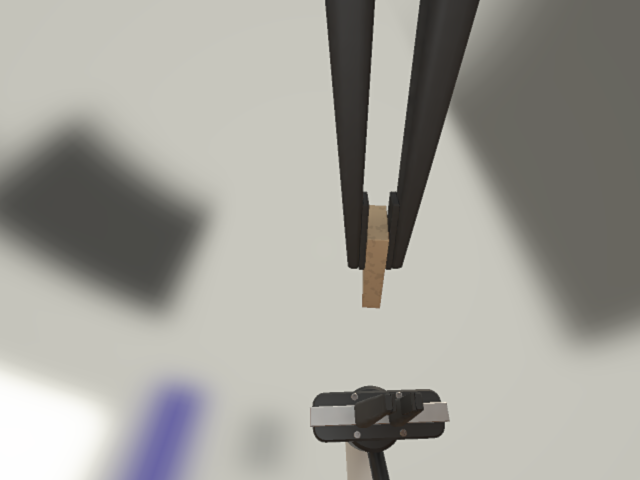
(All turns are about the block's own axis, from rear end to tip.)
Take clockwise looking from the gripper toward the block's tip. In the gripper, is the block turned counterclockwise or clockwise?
Clockwise
